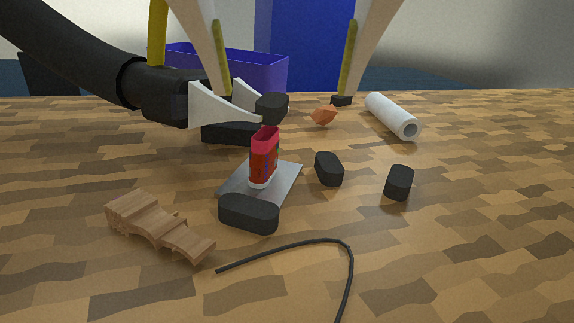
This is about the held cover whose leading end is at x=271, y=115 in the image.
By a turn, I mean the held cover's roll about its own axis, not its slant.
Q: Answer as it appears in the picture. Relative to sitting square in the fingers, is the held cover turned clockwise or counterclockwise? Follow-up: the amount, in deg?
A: counterclockwise, 13°

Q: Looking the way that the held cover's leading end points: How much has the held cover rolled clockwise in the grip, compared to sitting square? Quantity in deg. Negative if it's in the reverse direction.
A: -13

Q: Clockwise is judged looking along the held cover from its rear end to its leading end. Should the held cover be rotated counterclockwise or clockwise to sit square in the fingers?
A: clockwise

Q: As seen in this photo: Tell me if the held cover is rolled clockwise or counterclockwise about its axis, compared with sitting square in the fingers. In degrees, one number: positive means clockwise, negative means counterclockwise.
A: -13
